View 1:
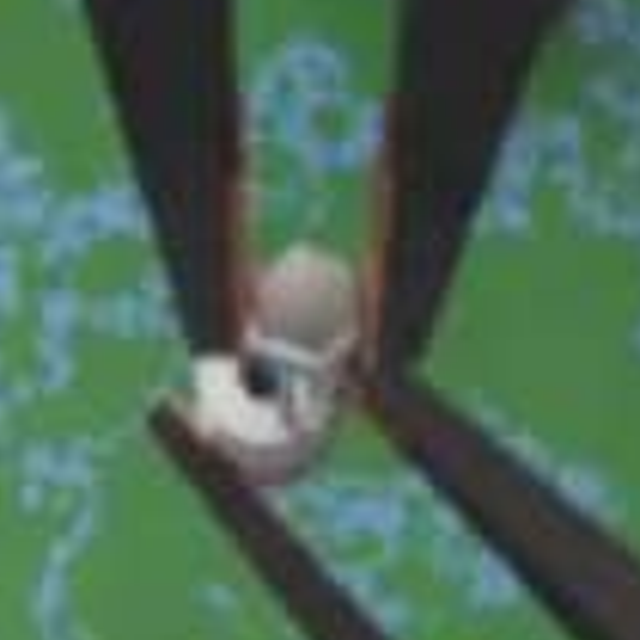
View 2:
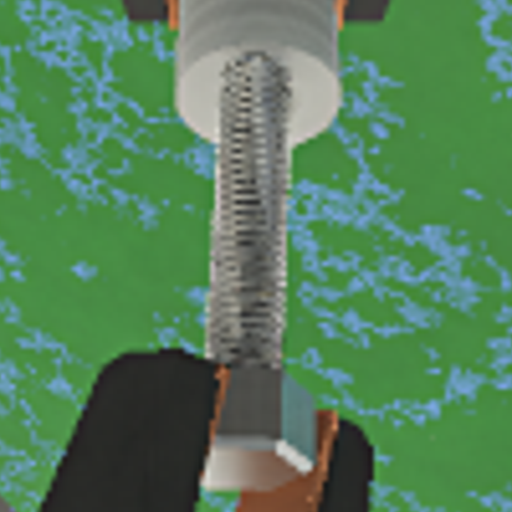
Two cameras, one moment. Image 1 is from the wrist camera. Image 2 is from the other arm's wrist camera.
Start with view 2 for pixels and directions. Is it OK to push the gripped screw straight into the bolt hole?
Not yet. Swing the gripped screw's back end 2 degrees right and 2 degrees to the near side, pivoting on its tip. Shift the gripped screw 6 mm to the far side. Then slide it straight in.
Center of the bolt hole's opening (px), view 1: x=265, y=374
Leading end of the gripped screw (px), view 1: x=303, y=409
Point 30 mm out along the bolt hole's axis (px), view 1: x=258, y=301
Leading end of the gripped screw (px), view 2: x=256, y=74
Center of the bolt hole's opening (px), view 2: x=258, y=100
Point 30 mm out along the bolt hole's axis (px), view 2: x=261, y=400
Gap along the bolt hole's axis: 2 mm
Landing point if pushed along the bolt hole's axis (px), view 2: x=256, y=55
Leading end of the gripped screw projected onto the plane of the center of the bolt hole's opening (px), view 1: x=303, y=413
